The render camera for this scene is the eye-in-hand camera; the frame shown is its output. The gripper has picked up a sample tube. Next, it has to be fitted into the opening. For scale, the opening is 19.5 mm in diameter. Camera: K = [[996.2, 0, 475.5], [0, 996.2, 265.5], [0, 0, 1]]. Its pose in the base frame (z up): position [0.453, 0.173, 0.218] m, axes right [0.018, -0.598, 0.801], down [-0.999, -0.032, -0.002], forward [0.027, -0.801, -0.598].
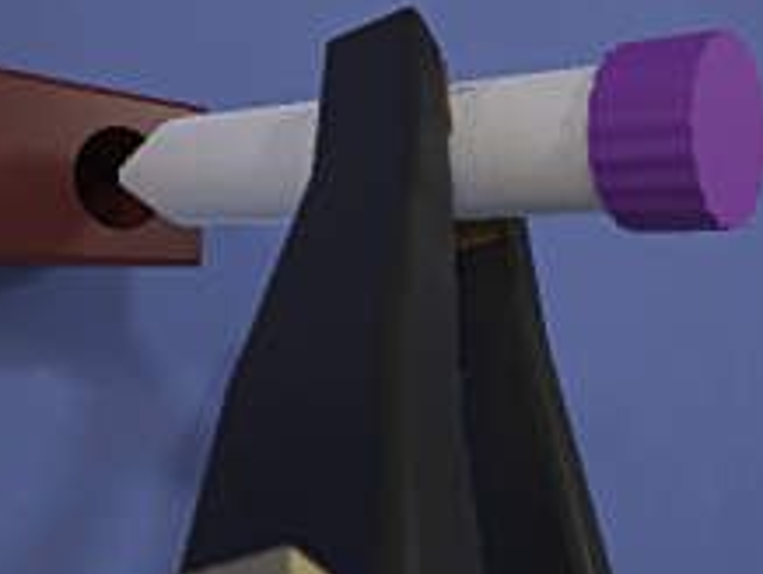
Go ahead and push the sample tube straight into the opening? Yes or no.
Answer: Yes. It's lined up and straight, so slide it straight in.

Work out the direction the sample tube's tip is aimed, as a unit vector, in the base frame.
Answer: [0.01, 0.01, -1.00]

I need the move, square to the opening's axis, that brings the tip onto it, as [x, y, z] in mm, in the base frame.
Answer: [-0.2, 0.1, 0.0]

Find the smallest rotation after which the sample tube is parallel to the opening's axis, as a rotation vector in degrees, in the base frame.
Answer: [-1, 0, 0]
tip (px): (129, 176)
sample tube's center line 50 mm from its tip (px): (325, 161)
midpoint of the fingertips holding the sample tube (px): (431, 128)
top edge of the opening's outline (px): (114, 125)
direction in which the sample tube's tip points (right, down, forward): [-0.81, -0.01, 0.59]
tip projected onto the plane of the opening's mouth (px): (122, 177)
